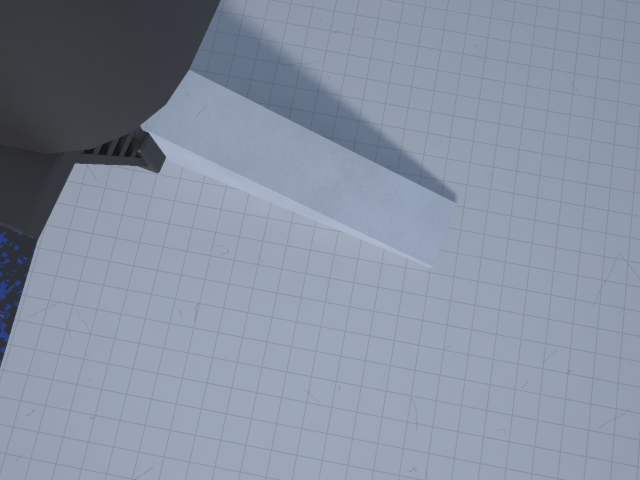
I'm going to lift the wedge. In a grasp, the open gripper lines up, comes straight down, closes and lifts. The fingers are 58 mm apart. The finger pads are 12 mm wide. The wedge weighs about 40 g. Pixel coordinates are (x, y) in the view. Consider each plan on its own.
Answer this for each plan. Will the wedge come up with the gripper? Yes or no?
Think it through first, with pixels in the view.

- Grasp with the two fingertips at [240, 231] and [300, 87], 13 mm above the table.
Way in: clear.
The fingers overlap it by 9 mm from their tips.
Width at the pads: 25 mm
Once gripped, the pads press on it head-on.
Weight: about 40 g
Center of mass: [273, 159], 1 mm horizontally from the middle of where it's gripped
The pads can hold that.
Answer: Yes

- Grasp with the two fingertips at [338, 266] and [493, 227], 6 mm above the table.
Way in: clear.
The fingers overlap it by 3 mm from their tips.
They meet a corner or a slope.
That's too steep for friction to hold.
Answer: No

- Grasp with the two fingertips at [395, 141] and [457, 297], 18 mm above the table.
Way in: clear.
Between the pads: nothing. They close 8 mm short of it.
Answer: No

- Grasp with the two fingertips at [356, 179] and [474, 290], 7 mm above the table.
Way in: a finger hits the wedge at [334, 177].
Answer: No

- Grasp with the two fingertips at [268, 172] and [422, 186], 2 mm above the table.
Way in: a finger hits the wedge at [251, 134].
Answer: No
